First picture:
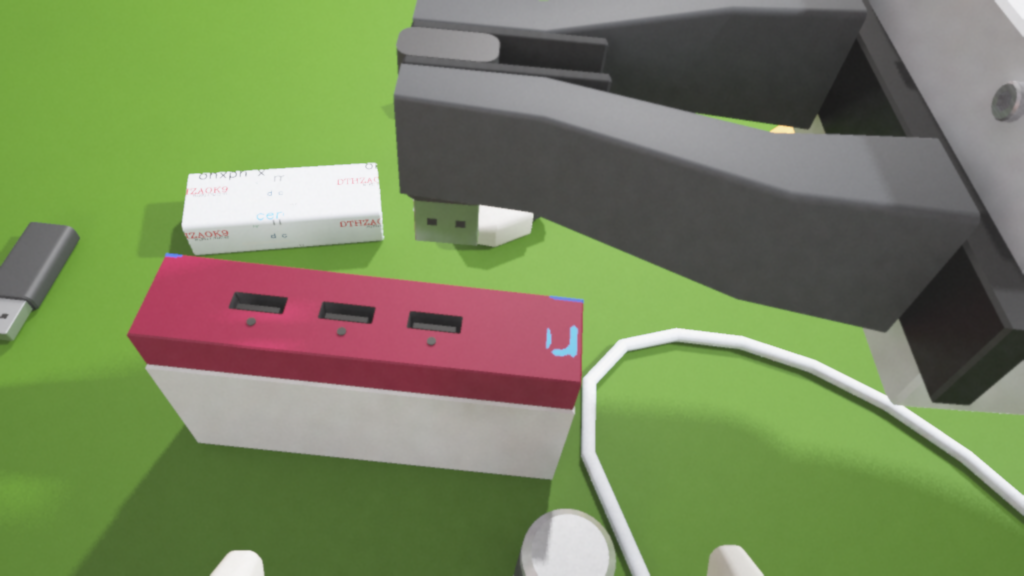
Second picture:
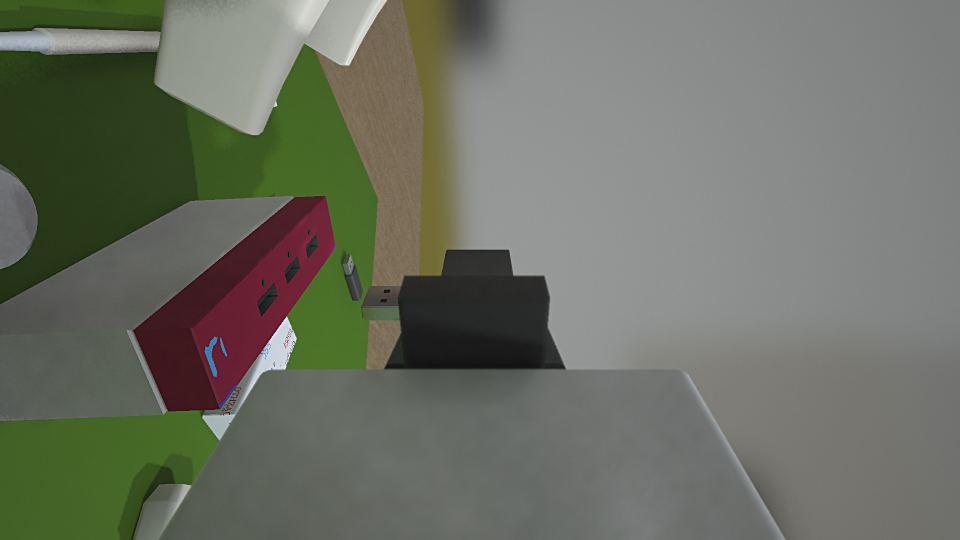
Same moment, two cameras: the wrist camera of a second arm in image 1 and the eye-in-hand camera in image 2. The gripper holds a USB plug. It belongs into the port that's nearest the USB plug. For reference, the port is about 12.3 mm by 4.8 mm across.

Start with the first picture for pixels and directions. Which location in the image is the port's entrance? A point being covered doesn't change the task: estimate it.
[434, 322]
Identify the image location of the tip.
[447, 235]
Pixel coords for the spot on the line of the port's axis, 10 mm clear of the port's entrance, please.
[434, 296]
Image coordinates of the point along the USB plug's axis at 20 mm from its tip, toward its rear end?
[447, 155]
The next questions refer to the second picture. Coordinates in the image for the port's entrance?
[268, 299]
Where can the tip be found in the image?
[366, 302]
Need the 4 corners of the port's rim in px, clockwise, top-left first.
[274, 282], [278, 296], [261, 317], [256, 302]
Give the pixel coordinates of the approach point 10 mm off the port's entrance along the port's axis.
[301, 297]
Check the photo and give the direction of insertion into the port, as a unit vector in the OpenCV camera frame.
[-1.00, 0.05, 0.03]
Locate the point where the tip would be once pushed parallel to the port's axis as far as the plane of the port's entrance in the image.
[265, 307]
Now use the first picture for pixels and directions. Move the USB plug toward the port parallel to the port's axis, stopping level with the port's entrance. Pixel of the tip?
[447, 319]
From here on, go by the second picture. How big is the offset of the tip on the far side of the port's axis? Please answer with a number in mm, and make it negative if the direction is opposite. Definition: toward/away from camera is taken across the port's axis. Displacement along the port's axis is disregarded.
-1.7
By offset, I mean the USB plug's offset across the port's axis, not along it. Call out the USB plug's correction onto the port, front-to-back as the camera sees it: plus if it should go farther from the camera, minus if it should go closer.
+1.7 mm
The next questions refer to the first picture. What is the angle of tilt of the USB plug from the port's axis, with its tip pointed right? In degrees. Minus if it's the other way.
0
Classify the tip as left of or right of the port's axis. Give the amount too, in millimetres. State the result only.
2.8 mm right
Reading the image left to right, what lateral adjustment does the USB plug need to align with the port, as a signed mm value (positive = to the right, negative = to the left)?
-2.8 mm
